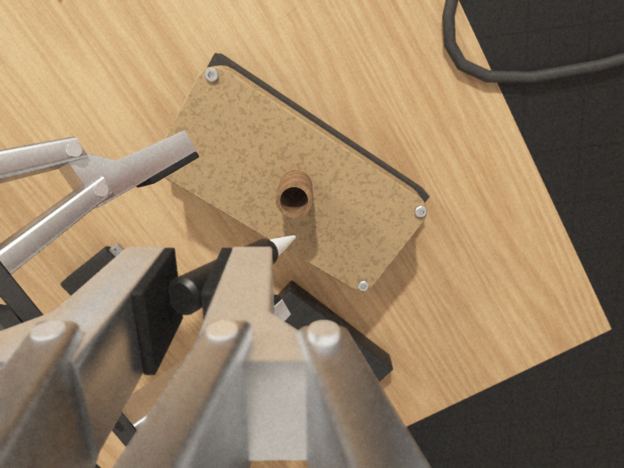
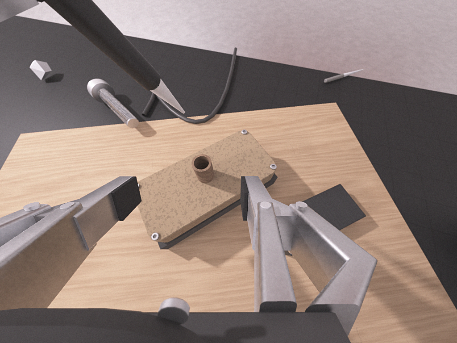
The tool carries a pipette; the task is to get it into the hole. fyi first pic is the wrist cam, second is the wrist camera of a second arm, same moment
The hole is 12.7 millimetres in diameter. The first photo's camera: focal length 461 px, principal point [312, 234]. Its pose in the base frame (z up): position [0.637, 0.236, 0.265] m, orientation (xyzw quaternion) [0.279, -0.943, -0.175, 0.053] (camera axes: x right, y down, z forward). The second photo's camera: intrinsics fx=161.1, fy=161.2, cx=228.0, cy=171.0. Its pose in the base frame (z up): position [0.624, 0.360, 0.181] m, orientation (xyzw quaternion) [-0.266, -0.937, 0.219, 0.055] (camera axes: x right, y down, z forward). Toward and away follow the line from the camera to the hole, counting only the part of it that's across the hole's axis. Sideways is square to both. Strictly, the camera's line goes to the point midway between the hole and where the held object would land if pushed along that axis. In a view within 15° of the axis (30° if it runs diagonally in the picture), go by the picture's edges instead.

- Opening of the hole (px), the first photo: [294, 200]
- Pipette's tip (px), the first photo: [294, 237]
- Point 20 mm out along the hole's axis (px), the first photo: [292, 214]
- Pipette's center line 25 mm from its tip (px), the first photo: [263, 253]
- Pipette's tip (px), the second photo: [183, 112]
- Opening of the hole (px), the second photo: [201, 162]
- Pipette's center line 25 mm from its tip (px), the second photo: [149, 79]
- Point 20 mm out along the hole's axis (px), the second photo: [196, 149]
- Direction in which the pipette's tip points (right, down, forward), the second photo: [0.30, 0.20, 0.93]
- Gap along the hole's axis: 52 mm
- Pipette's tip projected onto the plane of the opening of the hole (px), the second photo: [200, 159]
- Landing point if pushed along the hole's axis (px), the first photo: [298, 195]
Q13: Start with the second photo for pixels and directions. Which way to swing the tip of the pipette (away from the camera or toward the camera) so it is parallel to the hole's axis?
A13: Toward
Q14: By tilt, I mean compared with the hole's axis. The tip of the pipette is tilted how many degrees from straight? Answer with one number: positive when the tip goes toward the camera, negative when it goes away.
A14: -7°
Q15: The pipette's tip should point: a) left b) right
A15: a
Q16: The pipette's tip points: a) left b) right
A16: b
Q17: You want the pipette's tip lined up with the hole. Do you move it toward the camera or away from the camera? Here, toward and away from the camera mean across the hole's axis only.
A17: Toward
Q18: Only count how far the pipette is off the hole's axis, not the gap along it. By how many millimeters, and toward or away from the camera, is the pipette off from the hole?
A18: 3 mm away from the camera.
